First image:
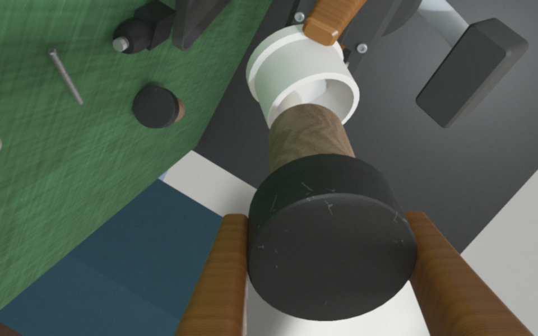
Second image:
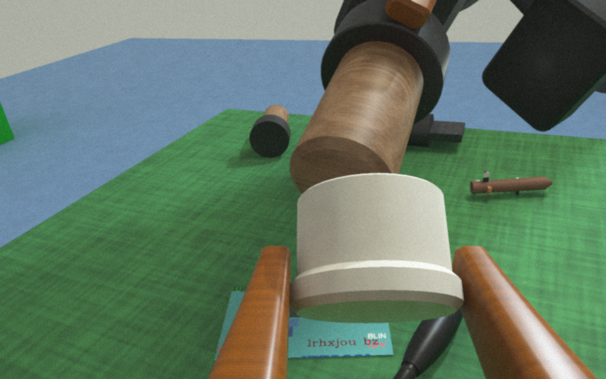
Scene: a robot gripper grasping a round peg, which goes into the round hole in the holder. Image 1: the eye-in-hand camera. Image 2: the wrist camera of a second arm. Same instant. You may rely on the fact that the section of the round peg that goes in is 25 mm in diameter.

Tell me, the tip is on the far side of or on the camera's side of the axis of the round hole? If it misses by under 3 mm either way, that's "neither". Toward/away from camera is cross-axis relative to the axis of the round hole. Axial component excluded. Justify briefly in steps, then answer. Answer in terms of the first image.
The first image: tip at (305, 136), round hole at (314, 111)
The second image: tip at (337, 184), round hole at (369, 202)
Let g be the gap along the axis, d the offset away from the first image's camera, and s the offset to the right in the first image
s ≈ -5.8 mm
In the first image it looks 6.2 mm out along the axis: 0.78 g + 0.62 d + 0.02 s = 6.2
In the second image it looks -6.9 mm across the axis (right is positive): -0.7 d + 0.72 s = -6.9
Solving: g = 5.0 mm, d = 3.9 mm
=> far side
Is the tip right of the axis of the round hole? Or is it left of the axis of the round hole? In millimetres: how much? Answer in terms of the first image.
left, 5.8 mm
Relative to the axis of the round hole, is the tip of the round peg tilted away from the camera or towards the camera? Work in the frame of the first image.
away
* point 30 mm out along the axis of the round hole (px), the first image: (348, 185)
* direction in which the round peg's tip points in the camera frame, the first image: [-0.02, -0.51, 0.86]
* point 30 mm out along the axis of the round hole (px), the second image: (362, 86)
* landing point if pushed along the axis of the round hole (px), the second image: (338, 205)
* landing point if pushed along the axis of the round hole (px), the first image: (300, 125)
